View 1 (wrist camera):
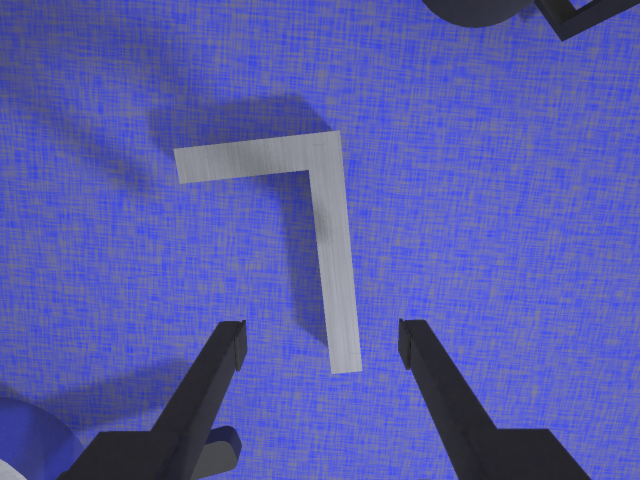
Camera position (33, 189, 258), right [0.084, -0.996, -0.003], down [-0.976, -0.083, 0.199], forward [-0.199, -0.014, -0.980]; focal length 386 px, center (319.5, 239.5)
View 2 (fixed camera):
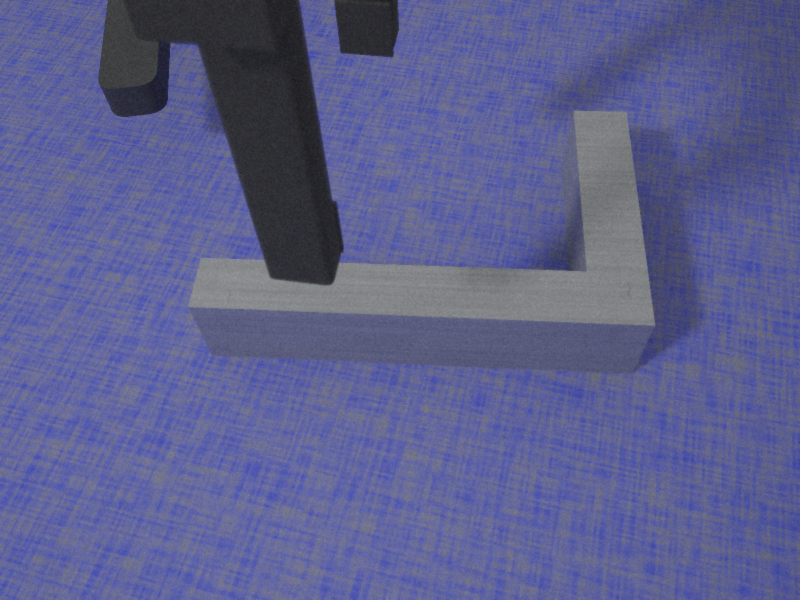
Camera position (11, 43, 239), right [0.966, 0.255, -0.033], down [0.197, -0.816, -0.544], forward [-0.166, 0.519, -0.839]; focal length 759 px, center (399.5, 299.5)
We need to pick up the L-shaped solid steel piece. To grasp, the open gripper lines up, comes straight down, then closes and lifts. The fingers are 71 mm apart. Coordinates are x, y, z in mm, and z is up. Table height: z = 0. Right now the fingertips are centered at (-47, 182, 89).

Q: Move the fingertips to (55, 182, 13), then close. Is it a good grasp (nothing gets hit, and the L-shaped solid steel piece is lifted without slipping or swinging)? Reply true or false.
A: false

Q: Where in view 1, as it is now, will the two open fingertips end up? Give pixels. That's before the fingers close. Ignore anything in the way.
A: (277, 125) and (394, 124)

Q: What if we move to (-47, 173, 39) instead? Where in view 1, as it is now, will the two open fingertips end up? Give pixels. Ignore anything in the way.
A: (277, 299) and (396, 298)

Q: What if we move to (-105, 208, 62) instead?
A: (204, 406) and (329, 405)

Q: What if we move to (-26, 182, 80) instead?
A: (252, 288) and (399, 286)
